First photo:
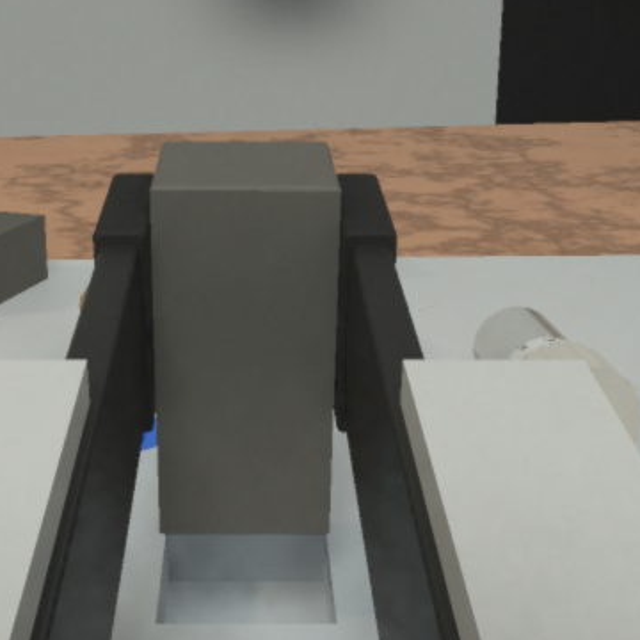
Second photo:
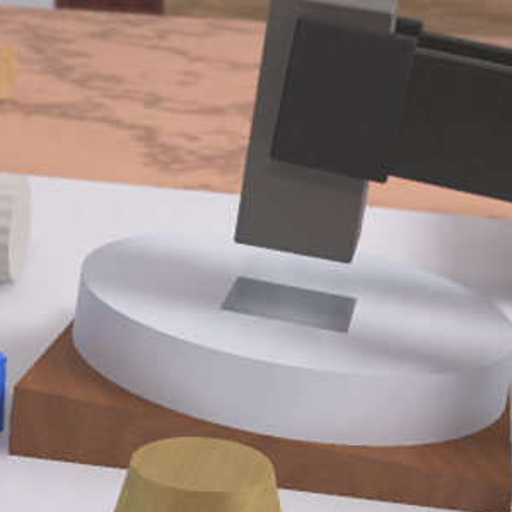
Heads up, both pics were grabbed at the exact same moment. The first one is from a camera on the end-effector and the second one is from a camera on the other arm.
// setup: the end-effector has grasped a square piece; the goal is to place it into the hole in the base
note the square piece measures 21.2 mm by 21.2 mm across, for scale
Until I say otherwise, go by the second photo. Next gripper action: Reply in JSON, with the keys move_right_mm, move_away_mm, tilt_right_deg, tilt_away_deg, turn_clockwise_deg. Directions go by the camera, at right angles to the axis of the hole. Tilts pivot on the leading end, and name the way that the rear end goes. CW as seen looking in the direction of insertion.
{"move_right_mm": 0.3, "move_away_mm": 0.2, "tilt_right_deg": 0, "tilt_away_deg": 0, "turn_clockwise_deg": 0}

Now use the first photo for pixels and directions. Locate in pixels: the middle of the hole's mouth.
(246, 569)

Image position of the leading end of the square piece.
(244, 491)

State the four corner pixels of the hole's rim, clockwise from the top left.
(166, 523), (325, 523), (337, 623), (155, 623)

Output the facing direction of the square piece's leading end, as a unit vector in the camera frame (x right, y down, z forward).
[0.00, 0.94, 0.35]

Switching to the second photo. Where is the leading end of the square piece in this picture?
(298, 240)

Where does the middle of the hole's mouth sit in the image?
(290, 303)

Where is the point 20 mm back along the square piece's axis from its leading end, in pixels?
(315, 134)

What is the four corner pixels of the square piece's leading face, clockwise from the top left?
(252, 218), (357, 237), (348, 263), (236, 243)

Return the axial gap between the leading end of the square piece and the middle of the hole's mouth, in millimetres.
12.1

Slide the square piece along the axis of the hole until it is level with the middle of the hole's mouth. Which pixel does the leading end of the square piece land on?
(288, 303)

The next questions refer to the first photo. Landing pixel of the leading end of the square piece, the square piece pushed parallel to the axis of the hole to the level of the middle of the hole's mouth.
(244, 568)
